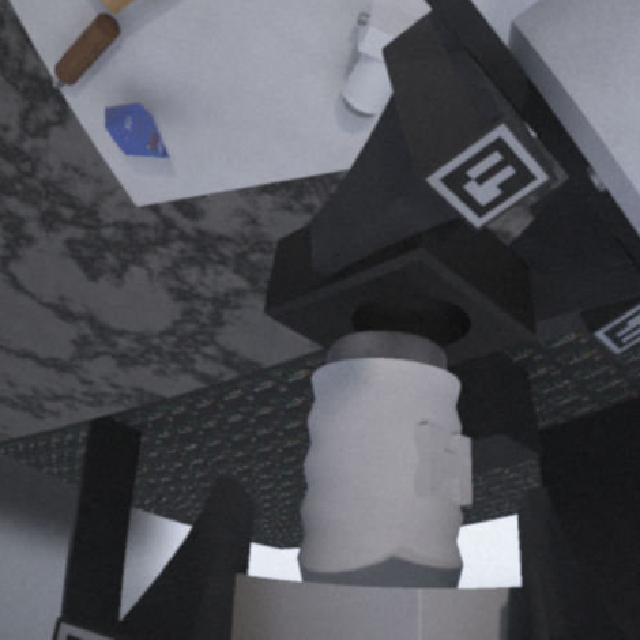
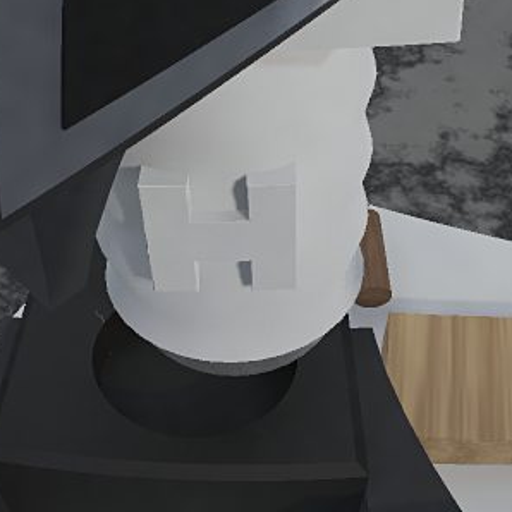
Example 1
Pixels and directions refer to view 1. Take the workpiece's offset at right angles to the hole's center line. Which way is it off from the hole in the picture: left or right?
Left
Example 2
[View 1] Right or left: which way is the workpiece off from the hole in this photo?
It's off to the left.
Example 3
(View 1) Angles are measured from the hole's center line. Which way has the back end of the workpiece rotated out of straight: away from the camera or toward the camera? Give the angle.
Away from the camera, 2°
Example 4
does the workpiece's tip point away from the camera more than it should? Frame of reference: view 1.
no
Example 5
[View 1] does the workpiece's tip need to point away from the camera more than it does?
yes
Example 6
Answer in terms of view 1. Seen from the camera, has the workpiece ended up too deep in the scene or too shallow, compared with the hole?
Too shallow
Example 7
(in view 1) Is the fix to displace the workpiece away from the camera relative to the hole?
Yes
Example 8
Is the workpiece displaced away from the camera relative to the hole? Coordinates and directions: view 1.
No
